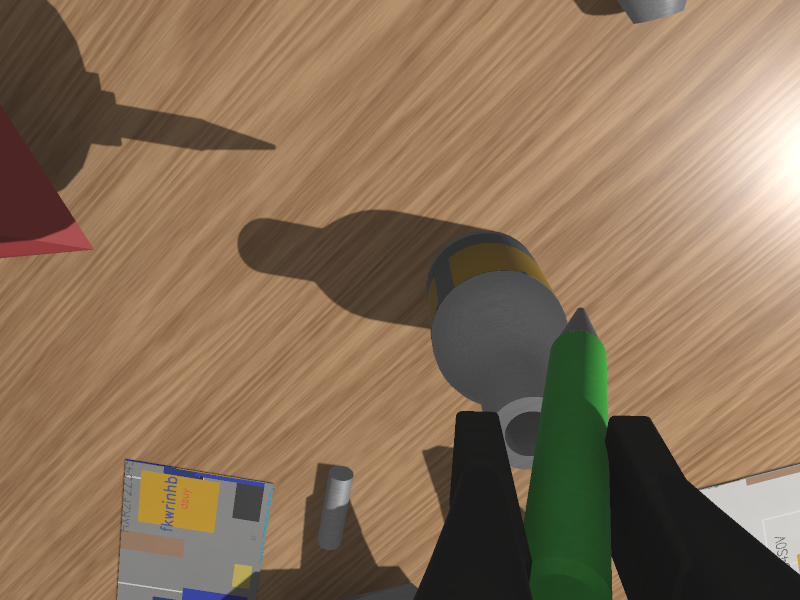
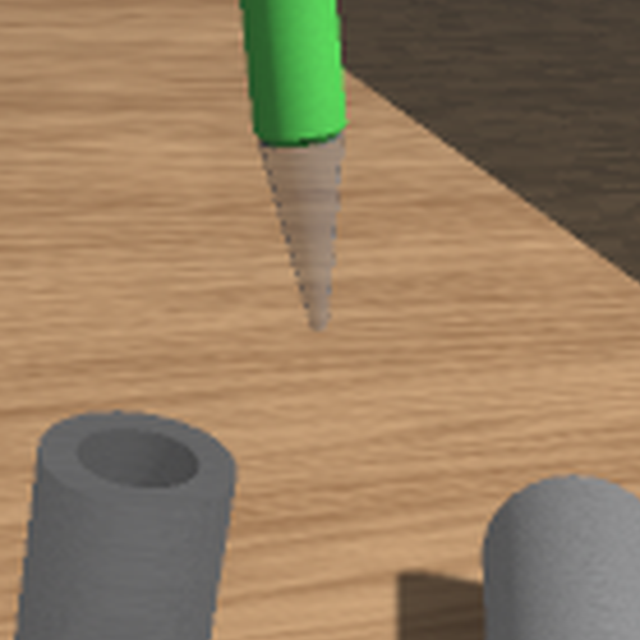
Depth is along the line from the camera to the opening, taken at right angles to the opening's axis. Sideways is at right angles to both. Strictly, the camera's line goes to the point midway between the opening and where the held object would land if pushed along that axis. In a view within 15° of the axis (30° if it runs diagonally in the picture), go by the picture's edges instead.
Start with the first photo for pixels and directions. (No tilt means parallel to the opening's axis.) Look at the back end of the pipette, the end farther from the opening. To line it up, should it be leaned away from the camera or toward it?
Away
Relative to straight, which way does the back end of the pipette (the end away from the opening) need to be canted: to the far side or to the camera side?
Far side
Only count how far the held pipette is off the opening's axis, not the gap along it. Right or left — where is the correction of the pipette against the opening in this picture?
Left
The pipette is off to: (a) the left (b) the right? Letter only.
b
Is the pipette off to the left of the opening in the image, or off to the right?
It's off to the right.
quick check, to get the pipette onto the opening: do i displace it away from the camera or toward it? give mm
away from the camera, 23.0 mm
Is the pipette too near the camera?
Yes
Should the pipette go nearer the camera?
No
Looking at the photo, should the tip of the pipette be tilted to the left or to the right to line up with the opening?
To the left.
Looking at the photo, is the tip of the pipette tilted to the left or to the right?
To the right.
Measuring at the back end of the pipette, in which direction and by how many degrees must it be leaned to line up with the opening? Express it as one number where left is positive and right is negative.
-13°
